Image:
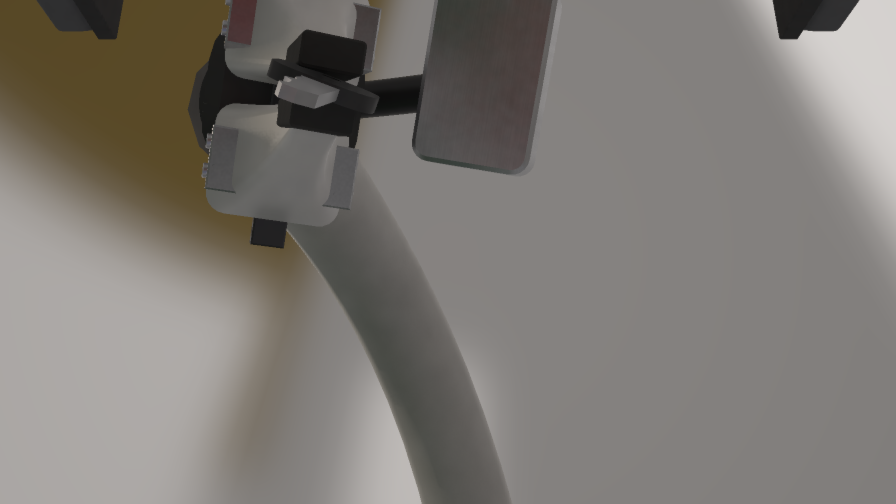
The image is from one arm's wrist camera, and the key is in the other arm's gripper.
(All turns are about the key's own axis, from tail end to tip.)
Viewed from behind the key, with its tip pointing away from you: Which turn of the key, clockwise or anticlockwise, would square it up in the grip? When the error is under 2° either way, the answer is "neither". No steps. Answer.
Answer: clockwise
